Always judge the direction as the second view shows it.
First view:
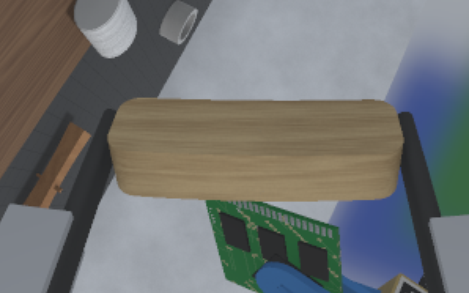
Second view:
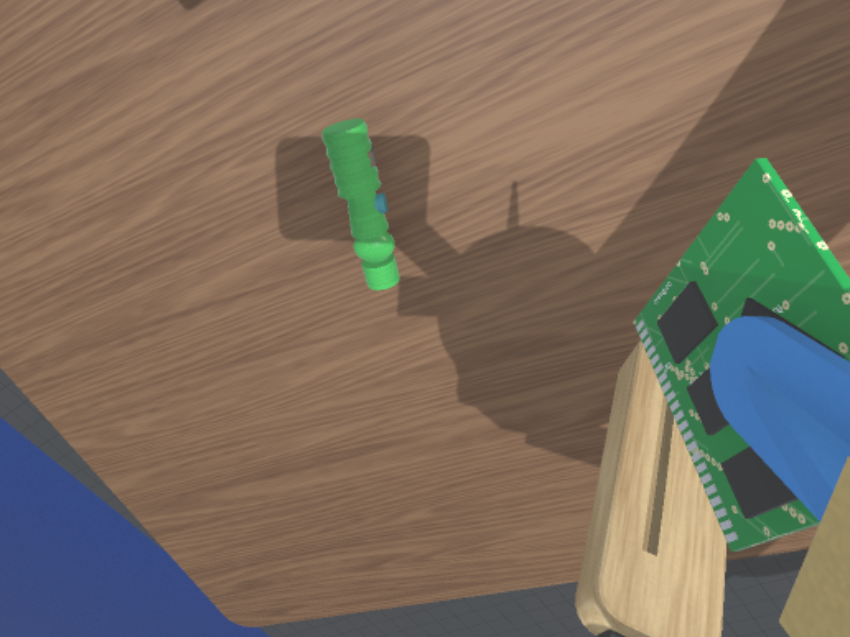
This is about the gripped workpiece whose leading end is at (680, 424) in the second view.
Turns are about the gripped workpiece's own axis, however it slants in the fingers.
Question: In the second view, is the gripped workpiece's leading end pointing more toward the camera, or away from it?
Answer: away

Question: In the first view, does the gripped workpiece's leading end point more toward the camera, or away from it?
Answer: toward

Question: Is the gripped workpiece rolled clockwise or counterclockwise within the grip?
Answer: counterclockwise

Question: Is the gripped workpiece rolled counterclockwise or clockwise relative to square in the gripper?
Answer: counterclockwise
